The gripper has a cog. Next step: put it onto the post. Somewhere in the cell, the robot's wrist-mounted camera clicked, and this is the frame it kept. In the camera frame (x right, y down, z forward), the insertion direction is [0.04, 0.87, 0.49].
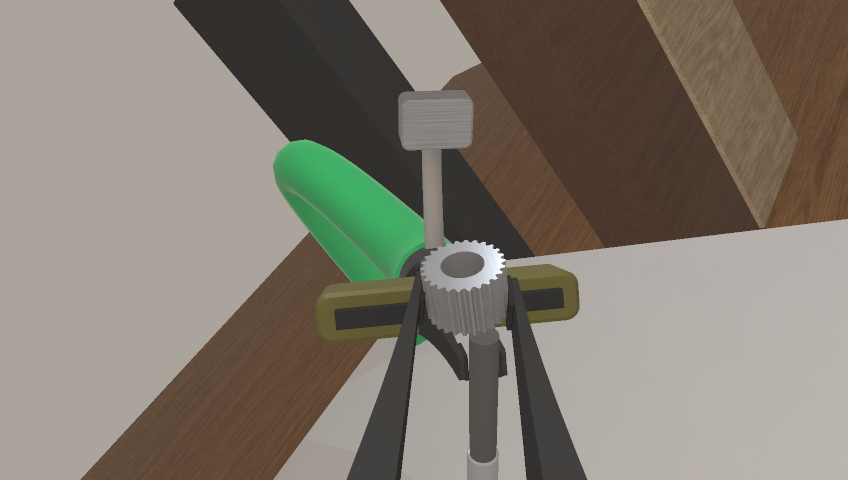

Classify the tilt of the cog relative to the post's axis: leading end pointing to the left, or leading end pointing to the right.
Right
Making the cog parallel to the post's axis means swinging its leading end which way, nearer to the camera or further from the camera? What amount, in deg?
Nearer, 5°
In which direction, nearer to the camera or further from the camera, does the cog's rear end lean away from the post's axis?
Nearer
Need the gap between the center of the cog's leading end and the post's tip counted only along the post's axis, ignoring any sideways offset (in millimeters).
17.3 mm
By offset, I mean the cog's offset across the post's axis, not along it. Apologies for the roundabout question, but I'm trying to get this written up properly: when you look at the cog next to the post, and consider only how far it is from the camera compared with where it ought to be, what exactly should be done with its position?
Move it farther from the camera
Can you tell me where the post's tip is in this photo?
[484, 335]
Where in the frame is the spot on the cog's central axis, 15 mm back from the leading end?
[463, 271]
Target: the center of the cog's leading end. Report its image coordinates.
[468, 307]
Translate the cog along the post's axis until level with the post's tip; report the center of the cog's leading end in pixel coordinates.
[468, 348]
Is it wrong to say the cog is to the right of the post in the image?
Yes
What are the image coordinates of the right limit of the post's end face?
[499, 335]
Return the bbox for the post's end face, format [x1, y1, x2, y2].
[468, 326, 499, 345]
